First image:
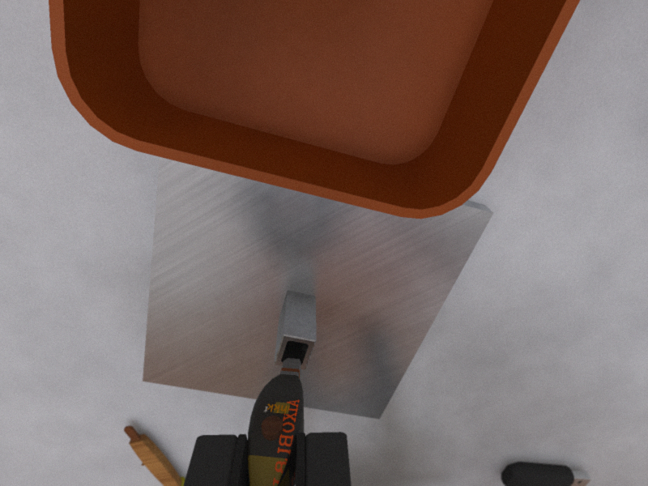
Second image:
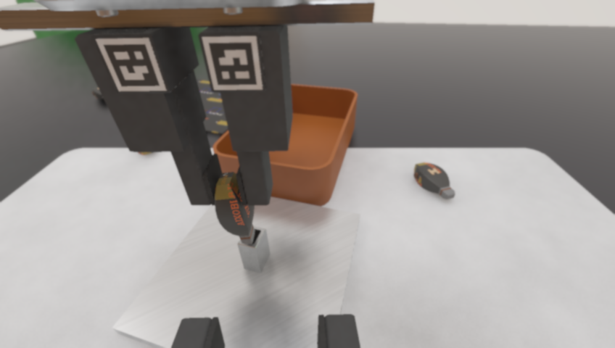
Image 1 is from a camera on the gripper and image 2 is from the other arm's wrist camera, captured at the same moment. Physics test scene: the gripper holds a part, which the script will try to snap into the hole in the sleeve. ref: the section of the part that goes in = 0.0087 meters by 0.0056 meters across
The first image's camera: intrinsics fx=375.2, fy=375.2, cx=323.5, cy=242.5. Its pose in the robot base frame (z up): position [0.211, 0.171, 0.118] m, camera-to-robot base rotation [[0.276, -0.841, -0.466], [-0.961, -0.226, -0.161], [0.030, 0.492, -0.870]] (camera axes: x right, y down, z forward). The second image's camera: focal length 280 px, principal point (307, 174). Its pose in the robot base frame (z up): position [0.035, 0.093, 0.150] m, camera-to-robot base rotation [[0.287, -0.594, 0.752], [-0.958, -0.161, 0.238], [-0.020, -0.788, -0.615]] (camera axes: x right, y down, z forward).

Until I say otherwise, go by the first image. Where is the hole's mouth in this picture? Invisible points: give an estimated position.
(294, 353)

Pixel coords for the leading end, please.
(293, 365)

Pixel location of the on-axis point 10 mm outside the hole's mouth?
(293, 378)

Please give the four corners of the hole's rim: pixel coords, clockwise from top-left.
(287, 340), (308, 344), (301, 365), (280, 362)

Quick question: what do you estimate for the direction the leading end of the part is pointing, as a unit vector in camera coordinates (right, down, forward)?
[0.09, -0.46, 0.88]

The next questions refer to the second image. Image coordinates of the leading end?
(249, 239)

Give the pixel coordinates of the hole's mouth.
(252, 235)

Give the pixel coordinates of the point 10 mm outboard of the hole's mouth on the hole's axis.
(249, 223)

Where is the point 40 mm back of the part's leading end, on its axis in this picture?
(226, 180)

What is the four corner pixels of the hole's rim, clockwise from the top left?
(250, 227), (261, 230), (253, 244), (242, 241)

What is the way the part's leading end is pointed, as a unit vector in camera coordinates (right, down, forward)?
[0.14, 0.80, 0.58]

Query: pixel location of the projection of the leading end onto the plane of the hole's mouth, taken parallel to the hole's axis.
(250, 241)

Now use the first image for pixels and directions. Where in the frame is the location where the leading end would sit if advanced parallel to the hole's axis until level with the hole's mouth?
(293, 361)

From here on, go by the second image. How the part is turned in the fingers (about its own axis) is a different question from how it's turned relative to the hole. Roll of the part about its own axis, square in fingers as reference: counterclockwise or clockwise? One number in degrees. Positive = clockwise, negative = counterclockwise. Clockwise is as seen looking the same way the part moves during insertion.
0

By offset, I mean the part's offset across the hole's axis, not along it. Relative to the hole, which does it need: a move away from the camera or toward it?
away

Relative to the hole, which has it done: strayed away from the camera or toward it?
toward

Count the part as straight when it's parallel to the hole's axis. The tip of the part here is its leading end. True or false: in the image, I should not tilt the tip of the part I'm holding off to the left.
False

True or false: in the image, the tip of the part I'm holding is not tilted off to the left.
True

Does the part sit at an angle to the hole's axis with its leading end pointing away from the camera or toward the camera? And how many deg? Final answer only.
Toward, 4°

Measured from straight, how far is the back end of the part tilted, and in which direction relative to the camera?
4°, away from the camera

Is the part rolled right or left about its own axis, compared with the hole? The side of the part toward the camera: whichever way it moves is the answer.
Right

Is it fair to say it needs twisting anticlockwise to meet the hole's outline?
No

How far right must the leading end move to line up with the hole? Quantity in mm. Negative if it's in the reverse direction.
1.6

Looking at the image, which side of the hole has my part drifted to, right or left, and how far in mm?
Left, 1.6 mm
